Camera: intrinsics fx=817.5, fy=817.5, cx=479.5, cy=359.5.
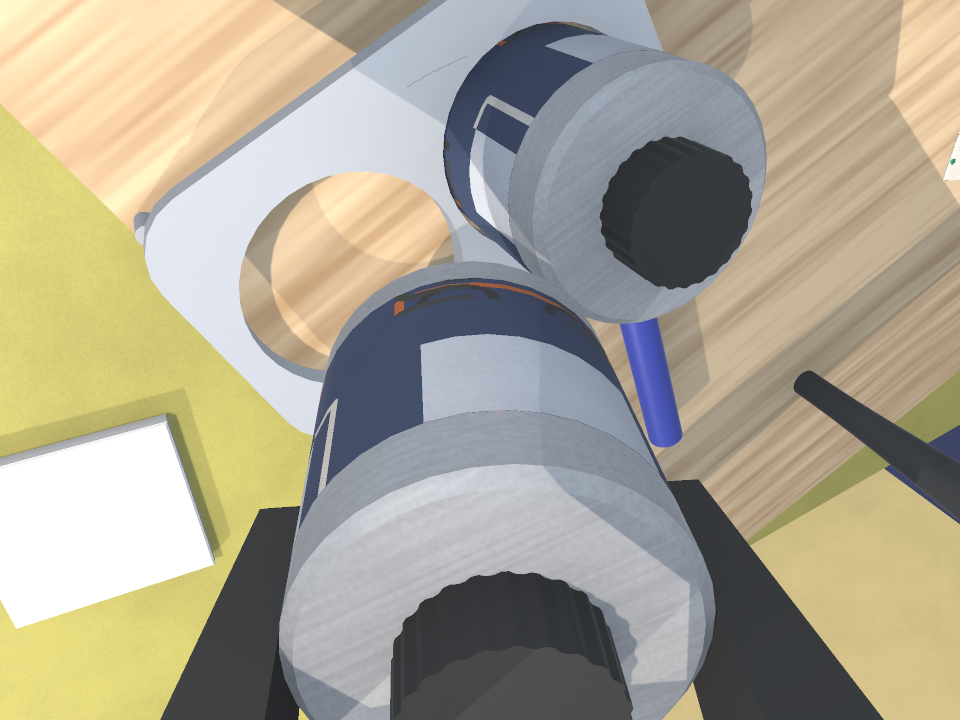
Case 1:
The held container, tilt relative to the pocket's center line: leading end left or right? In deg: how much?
right, 17.4 degrees
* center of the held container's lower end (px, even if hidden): (466, 389)
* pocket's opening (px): (357, 284)
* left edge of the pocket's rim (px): (240, 303)
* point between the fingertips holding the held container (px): (482, 515)
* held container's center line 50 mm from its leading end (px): (487, 548)
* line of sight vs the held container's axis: 29.8 degrees
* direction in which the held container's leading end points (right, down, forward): [-0.08, -0.46, 0.88]

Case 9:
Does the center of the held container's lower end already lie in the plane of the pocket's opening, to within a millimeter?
no
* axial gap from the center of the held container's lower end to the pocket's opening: 59.3 mm
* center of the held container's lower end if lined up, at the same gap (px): (430, 396)
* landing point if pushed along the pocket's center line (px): (385, 280)
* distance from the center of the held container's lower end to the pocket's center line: 7.9 mm
